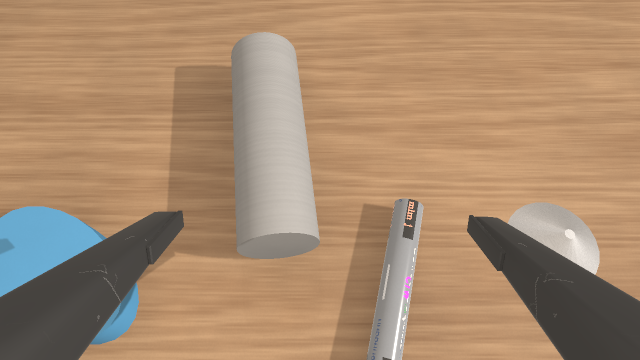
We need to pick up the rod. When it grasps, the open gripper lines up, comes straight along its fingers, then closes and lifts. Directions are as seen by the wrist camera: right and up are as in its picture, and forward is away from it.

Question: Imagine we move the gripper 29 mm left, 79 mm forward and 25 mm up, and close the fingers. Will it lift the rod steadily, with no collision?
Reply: No

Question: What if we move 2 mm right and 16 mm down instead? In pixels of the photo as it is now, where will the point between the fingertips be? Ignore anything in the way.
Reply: (331, 270)

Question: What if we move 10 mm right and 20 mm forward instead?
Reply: (352, 214)

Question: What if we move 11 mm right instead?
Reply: (358, 220)

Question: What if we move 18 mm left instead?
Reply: (267, 220)
